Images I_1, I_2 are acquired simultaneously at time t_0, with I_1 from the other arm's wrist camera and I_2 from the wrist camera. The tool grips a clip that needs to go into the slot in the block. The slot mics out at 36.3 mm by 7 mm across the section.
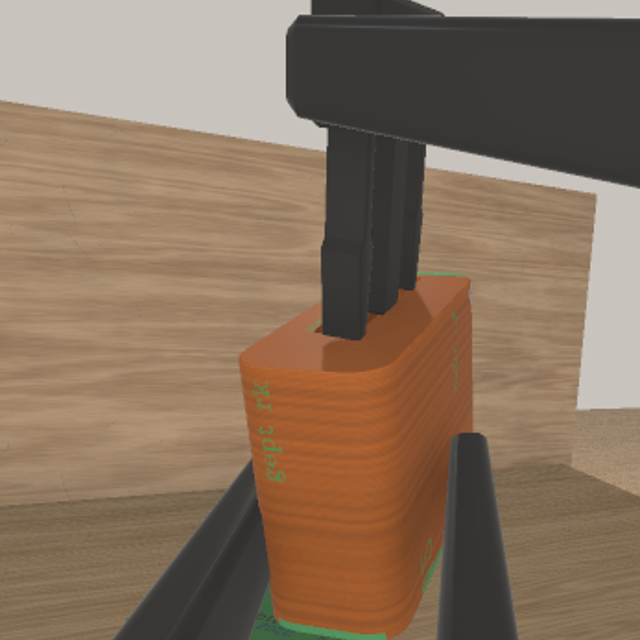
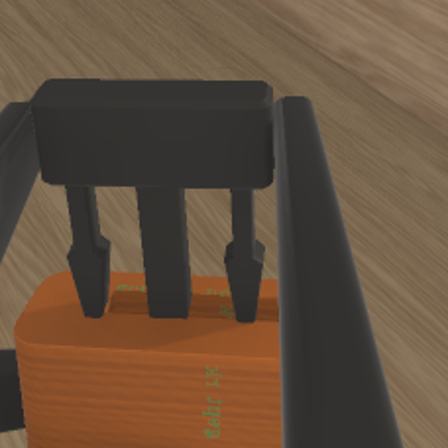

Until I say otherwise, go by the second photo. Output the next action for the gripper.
Tilt the clip's back end 7° away from the camera, pivoting on its leading end. Move the clip 5.6 mm right and 0.8 mm away from the camera. Then push it straight in.
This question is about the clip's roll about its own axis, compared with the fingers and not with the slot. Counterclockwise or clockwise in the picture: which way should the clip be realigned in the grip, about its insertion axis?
counterclockwise
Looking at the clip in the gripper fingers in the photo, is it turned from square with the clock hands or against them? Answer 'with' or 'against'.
with
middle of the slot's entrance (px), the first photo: (373, 301)
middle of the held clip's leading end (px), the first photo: (374, 307)
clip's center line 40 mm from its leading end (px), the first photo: (388, 44)
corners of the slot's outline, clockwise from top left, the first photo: (310, 332), (389, 276), (422, 277), (353, 335)
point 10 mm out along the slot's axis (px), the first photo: (370, 244)
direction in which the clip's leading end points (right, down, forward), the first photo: [-0.10, 0.92, 0.39]
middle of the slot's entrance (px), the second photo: (201, 305)
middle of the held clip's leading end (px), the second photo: (171, 308)
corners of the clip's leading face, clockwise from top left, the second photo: (91, 294), (257, 299), (255, 323), (83, 317)
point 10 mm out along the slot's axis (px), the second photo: (199, 259)
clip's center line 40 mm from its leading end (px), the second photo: (154, 120)
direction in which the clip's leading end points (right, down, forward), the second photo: [0.02, 0.92, 0.40]
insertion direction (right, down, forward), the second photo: [0.01, 0.96, 0.29]
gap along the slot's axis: 0.5 mm
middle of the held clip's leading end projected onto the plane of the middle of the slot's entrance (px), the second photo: (171, 311)
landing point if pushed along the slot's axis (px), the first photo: (374, 310)
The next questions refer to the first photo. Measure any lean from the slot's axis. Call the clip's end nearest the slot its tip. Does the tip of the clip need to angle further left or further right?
Further right
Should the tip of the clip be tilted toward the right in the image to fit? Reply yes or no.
yes
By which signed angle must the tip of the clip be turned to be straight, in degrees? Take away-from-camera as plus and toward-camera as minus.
-2°
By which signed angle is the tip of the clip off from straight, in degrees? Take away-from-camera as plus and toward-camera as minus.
+2°
